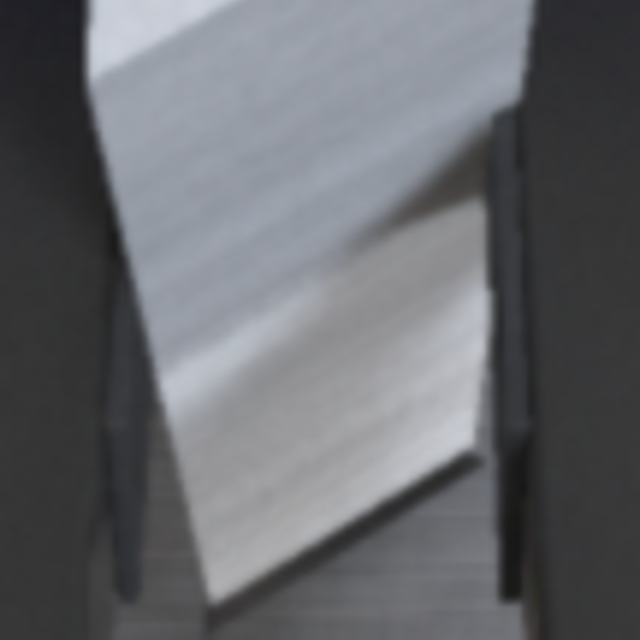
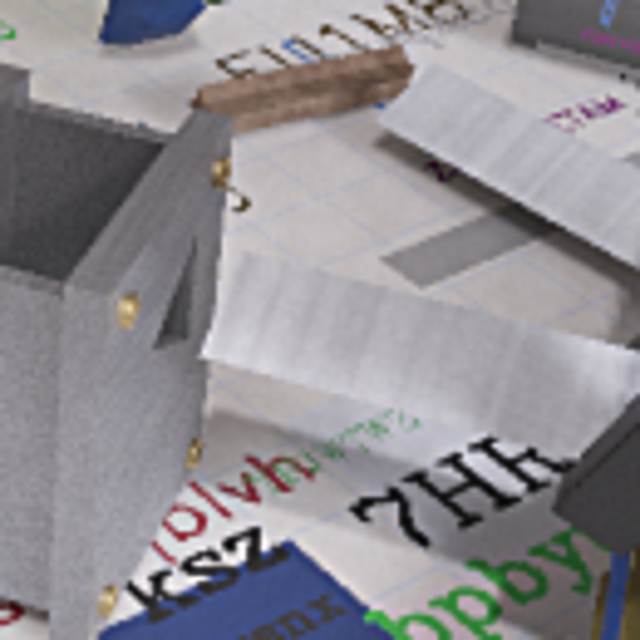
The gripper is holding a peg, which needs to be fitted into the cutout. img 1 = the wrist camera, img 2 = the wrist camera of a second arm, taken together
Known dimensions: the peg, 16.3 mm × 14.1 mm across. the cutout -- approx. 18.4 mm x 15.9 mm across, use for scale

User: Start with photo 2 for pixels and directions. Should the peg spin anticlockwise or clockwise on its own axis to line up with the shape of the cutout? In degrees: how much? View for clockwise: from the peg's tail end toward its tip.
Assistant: 0°
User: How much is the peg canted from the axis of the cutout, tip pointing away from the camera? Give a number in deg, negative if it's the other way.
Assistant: 0
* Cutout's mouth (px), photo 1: (302, 462)
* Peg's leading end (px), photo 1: (301, 444)
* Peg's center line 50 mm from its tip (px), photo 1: (281, 181)
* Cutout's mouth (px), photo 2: (179, 307)
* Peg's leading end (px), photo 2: (223, 317)
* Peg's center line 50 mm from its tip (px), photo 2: (597, 418)
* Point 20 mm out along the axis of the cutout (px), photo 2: (321, 345)
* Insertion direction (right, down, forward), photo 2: [-0.91, -0.27, 0.30]
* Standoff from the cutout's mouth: 6.3 mm
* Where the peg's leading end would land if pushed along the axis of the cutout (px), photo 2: (179, 305)
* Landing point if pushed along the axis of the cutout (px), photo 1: (303, 468)
